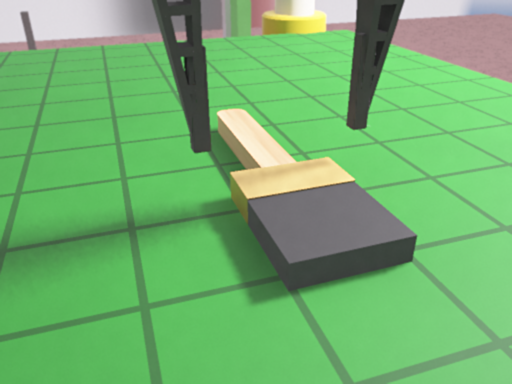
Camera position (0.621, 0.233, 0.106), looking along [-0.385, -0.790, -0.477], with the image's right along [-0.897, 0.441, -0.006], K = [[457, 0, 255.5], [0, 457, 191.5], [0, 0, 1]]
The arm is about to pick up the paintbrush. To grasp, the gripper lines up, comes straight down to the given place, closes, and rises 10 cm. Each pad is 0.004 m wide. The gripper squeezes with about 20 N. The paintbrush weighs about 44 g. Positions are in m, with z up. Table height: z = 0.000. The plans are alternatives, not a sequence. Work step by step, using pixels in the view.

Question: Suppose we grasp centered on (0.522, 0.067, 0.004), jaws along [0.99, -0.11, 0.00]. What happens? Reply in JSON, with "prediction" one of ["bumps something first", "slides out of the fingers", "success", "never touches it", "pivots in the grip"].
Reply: Open fingertips: (221, 198) and (352, 174)
Their height above the table: 0.004 m
Way in: clear.
The fingers overlap it by 0.009 m from their tips.
Width at the pads: 0.050 m
Once gripped, the pads press on it head-on.
Weight: about 44 g
Center of mass: (285, 182), 0.001 m horizontally from the middle of where it's gripped
The pads can hold that.
Answer: {"prediction": "success"}

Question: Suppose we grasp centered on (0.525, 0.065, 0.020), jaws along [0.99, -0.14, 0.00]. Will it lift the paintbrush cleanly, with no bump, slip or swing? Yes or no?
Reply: Open fingertips: (210, 164) and (348, 145)
Their height above the table: 0.020 m
Way in: clear.
Between the pads: nothing. They close 0.007 m short of it.
Answer: No

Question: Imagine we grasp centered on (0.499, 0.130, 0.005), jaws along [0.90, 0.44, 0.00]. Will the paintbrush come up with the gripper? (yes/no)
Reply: Open fingertips: (386, 286) and (451, 205)
Their height above the table: 0.005 m
Way in: clear.
The fingers overlap it by 0.007 m from their tips.
They meet a corner or a slope.
That's too steep for friction to hold.
Answer: no

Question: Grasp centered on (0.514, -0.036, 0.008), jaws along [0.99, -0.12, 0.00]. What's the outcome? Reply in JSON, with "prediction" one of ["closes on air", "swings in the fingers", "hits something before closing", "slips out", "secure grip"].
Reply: Open fingertips: (170, 119) and (270, 107)
Their height above the table: 0.008 m
Way in: clear.
Between the pads: nothing. They close 0.004 m to the side of it.
Answer: {"prediction": "closes on air"}

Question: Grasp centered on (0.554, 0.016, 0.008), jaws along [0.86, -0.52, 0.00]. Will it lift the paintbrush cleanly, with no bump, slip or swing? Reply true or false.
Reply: Open fingertips: (127, 150) and (252, 153)
Their height above the table: 0.008 m
Way in: a finger hits the paintbrush at (265, 150).
Answer: false

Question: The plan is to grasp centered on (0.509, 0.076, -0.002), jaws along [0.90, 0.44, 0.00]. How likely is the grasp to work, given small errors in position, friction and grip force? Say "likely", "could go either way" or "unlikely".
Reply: Open fingertips: (280, 230) and (354, 174)
Their height above the table: -0.002 m
Way in: a finger hits the paintbrush at (265, 207).
Answer: unlikely
